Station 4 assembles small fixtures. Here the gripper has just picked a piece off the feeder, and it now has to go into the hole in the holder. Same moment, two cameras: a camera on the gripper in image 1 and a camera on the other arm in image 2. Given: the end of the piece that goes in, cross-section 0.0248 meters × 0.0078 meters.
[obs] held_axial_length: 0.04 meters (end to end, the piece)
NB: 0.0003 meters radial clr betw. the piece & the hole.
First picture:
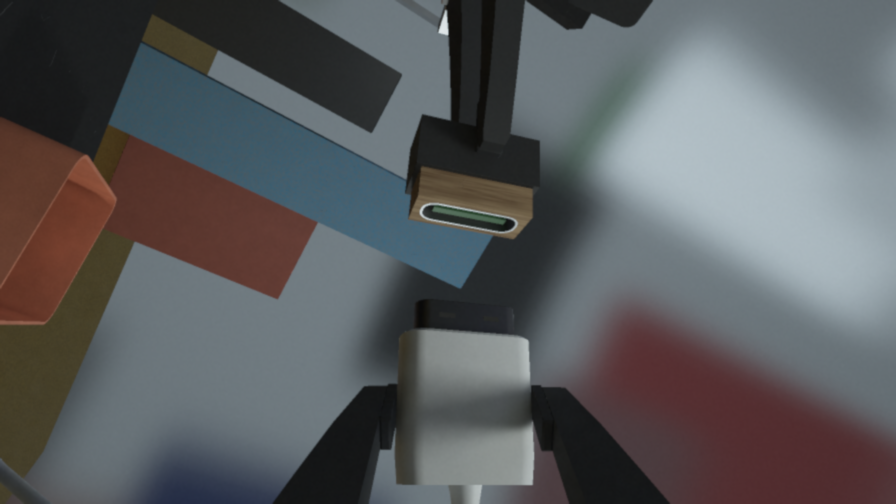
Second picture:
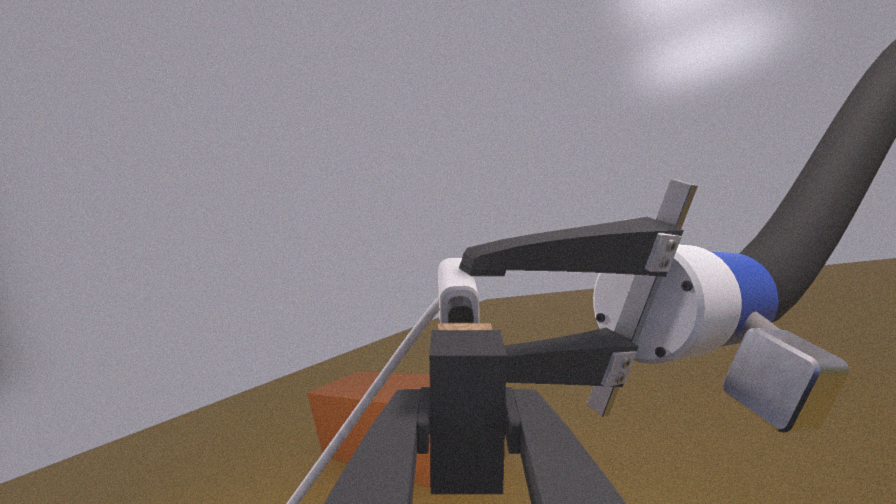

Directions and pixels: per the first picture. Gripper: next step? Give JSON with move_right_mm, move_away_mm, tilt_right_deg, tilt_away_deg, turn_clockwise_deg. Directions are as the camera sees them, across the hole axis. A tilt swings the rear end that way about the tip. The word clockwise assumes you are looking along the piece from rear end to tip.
{"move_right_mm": 0.0, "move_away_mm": 0.0, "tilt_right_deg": -3, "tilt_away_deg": -3, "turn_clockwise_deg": -2}
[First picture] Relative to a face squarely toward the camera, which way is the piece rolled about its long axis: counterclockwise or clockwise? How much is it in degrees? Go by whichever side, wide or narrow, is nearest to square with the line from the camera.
Clockwise, 19°
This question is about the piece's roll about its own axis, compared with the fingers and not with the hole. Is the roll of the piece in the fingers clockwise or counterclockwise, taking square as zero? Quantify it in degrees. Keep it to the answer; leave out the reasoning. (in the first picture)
Clockwise, 17°
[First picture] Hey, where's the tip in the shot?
(464, 306)
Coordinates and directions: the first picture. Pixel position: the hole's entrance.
(469, 218)
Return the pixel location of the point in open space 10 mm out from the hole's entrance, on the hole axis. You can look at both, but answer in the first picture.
(467, 252)
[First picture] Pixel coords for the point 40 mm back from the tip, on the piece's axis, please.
(465, 483)
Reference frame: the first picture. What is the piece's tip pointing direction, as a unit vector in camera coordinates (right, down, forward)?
[0.01, -0.93, 0.38]
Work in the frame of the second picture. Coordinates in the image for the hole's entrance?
(464, 378)
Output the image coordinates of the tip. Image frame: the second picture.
(461, 342)
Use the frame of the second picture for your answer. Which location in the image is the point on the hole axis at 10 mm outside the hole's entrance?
(463, 362)
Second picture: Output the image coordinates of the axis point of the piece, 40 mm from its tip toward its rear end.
(455, 295)
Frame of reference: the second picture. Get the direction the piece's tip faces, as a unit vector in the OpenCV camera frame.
[0.04, 0.28, -0.96]
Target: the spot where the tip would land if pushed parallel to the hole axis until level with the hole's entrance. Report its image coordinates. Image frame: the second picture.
(464, 378)
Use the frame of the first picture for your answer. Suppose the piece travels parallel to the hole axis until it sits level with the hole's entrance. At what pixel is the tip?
(469, 218)
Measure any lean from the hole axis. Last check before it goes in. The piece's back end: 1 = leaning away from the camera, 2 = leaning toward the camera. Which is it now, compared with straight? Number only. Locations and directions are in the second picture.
2
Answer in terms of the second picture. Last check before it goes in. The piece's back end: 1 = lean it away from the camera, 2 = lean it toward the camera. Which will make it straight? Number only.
1
